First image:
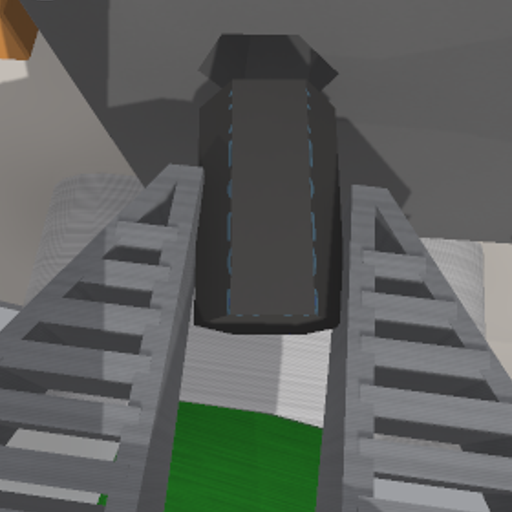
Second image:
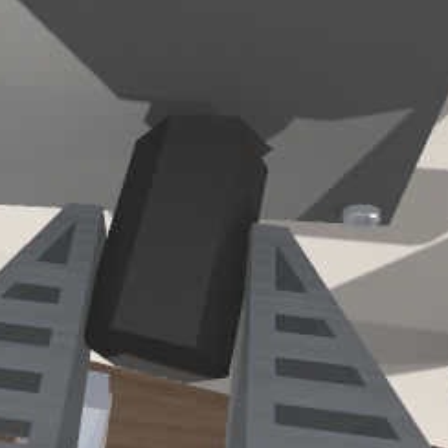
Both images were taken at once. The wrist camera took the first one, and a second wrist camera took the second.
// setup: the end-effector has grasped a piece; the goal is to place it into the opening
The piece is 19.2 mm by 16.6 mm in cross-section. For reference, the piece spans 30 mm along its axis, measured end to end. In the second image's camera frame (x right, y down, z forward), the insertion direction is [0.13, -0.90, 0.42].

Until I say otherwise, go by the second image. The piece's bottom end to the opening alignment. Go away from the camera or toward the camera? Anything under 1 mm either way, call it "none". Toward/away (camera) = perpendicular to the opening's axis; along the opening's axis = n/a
away
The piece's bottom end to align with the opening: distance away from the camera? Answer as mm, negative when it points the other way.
4
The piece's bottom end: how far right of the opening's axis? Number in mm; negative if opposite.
0
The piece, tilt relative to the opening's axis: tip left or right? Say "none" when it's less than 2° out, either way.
right
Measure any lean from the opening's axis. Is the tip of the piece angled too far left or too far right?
Too far right
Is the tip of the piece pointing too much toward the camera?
No
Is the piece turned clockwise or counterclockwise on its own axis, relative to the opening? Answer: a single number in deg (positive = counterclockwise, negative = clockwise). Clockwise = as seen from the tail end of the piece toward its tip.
-8
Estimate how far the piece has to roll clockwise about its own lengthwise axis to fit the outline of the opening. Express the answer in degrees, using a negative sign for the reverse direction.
-8
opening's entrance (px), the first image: [267, 71]
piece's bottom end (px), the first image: [267, 108]
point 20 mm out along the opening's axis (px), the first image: [249, 205]
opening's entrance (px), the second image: [205, 146]
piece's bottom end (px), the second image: [201, 154]
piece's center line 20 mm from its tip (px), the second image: [170, 281]
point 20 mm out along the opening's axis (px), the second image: [193, 272]
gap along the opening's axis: 4 mm
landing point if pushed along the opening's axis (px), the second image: [203, 133]
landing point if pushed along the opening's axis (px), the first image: [270, 86]
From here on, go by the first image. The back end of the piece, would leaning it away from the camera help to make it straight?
No
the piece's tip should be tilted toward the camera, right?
no
